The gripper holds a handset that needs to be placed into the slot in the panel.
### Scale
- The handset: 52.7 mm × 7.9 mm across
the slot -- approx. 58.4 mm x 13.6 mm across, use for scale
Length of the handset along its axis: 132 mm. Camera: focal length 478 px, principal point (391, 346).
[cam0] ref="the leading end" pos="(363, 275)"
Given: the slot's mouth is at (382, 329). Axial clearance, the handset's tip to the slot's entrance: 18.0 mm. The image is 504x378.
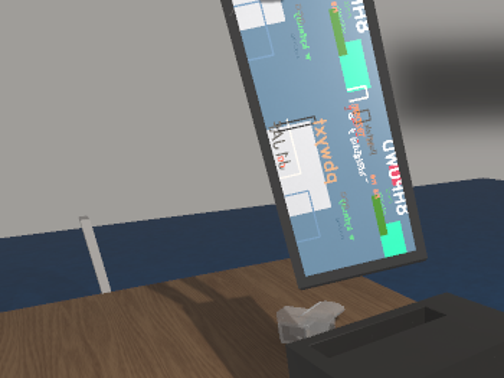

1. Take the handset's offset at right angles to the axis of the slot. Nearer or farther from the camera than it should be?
farther

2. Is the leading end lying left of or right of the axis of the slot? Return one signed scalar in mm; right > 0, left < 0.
-7

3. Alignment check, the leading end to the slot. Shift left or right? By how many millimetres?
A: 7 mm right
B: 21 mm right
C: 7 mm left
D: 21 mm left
A

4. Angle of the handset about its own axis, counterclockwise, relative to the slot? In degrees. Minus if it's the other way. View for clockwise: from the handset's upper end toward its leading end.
-32

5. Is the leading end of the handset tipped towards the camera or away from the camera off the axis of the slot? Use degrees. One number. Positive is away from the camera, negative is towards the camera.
-14

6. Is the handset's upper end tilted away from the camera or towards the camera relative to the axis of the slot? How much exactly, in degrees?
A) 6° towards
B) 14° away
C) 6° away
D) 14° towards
B

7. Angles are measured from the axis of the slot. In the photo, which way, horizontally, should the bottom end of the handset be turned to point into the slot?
Left

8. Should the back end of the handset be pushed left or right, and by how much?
Right, 11°

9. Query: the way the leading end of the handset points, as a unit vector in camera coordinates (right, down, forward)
[0.22, 0.95, 0.21]

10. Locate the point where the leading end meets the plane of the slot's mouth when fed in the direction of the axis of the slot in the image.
(365, 316)
